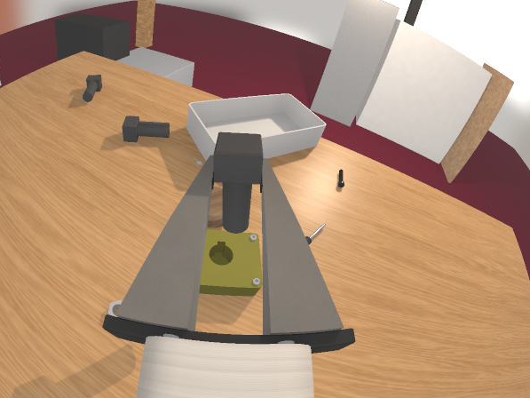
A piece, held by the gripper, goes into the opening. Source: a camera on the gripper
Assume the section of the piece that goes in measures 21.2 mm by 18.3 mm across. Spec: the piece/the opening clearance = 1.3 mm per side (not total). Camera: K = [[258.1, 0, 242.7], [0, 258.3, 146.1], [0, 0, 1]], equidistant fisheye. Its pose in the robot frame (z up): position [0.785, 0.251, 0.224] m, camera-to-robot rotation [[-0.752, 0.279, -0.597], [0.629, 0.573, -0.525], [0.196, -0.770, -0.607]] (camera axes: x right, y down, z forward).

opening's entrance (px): (221, 254)
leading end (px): (235, 223)
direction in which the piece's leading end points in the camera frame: [-0.05, 0.88, 0.47]
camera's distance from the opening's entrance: 22.8 cm
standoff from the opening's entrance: 55 mm
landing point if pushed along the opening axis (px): (224, 258)
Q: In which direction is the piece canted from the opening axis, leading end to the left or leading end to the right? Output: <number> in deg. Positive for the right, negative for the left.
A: 10.2
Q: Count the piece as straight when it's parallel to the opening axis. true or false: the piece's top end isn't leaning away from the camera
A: false
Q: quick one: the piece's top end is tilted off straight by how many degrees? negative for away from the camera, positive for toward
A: -8.3°
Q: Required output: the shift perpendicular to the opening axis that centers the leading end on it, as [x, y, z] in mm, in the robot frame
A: [-0.2, -4.7, 0.0]
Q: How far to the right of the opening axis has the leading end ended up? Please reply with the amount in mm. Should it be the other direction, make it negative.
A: 4
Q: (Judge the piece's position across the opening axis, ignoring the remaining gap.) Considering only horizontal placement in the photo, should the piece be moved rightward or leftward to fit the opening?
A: It should be moved leftward.
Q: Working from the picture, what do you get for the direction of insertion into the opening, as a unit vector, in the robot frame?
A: [0.00, 0.00, -1.00]
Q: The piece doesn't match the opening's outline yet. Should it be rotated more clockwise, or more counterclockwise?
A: It should be rotated more counterclockwise.
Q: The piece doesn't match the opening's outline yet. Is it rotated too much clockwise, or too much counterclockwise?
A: It's rotated too much clockwise.
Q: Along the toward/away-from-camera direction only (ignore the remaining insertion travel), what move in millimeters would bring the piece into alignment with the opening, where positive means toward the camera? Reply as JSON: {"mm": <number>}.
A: {"mm": -3}
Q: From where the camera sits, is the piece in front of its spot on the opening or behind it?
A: in front
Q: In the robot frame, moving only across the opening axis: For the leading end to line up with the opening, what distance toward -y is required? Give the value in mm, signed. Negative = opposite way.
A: 5
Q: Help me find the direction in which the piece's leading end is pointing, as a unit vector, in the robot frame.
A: [0.00, 0.23, -0.97]
